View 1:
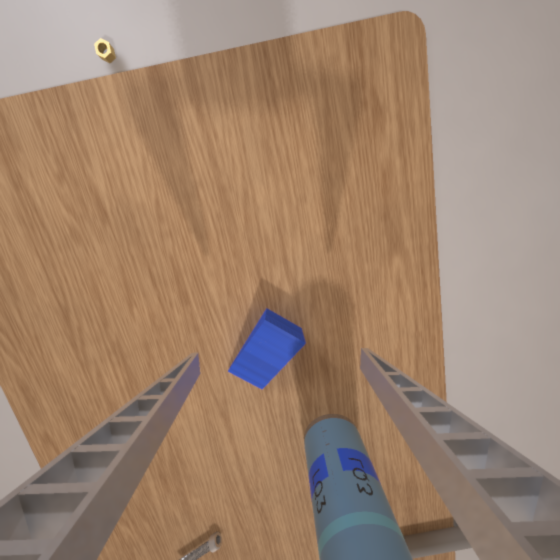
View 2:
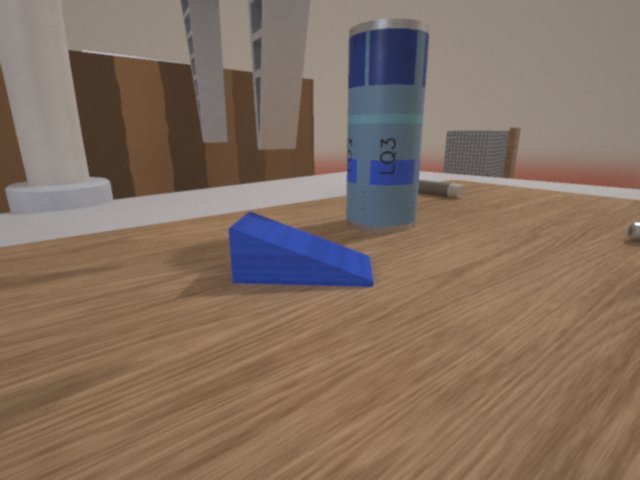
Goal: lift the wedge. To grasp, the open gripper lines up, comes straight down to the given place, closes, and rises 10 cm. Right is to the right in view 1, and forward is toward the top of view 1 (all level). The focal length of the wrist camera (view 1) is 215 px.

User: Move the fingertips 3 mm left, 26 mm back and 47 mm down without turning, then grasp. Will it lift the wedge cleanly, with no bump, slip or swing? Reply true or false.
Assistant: false

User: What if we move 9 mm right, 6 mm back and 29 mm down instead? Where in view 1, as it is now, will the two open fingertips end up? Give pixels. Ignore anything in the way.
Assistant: (227, 347) and (357, 343)

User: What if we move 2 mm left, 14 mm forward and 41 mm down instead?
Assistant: (215, 314) and (338, 311)
